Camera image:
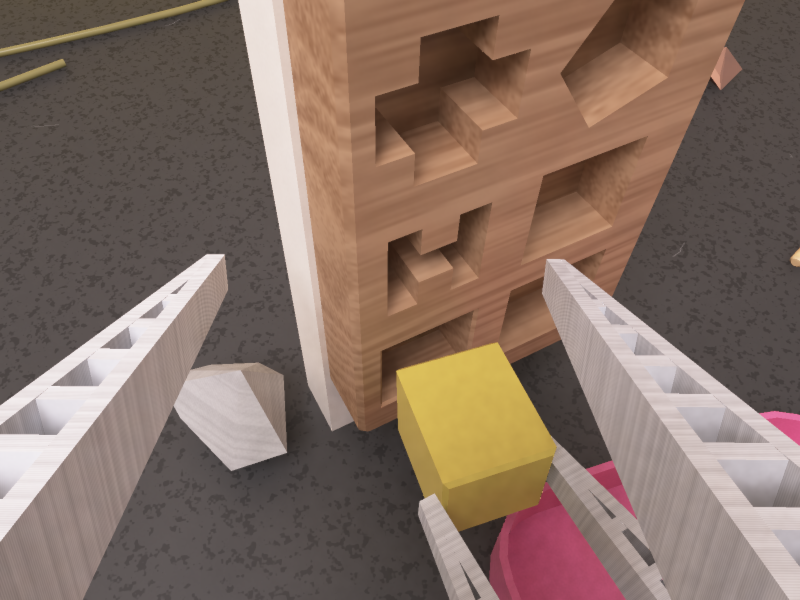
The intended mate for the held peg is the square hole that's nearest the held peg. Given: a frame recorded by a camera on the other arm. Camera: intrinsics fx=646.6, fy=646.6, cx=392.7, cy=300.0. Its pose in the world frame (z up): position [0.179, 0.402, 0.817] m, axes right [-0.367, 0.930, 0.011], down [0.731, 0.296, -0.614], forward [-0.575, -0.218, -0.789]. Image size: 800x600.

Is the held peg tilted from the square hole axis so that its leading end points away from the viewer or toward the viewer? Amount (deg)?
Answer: 8° away

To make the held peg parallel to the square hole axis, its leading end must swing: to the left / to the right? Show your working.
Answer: Leading end at [444, 384]
30 mm back along its center line: [485, 473]
If it were straight, that would be at [501, 470]
The difference has a component of 14.8 px to the left
At about 3.76 px/mm, that's 14.8 / 3.76 = 3.9 mm
Its tail end leans asin(3.9 / 30) = 7° that way, so its leading end points to the right
Final answer: left

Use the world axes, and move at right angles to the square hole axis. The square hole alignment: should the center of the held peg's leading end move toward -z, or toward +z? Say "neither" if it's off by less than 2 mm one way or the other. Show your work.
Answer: Move to the right ≈ 0.0 mm, along [-0.72, 0.61, 0.35]
Move away from the viewer ≈ -0.1 mm, along [-0.26, 0.22, -0.94]
z: 0.0 × 0.35 + -0.1 × -0.94 = 0.1 mm
Final answer: neither

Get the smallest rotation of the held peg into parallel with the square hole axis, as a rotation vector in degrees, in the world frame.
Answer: [-4, 3, 10]

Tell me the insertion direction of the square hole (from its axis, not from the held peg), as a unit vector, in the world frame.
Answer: [-0.65, -0.76, 0.00]

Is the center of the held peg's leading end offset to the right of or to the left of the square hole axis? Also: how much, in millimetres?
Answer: 0.0 mm
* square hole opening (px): [427, 359]
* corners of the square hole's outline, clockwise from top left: [383, 351], [475, 311], [465, 366], [383, 405]
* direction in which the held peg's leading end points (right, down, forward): [-0.31, -0.70, 0.65]
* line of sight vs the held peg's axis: 58°
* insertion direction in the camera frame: [-0.47, -0.70, 0.54]
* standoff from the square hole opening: 9.6 mm
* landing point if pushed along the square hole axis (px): [427, 360]
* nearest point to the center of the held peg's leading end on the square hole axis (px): [444, 384]
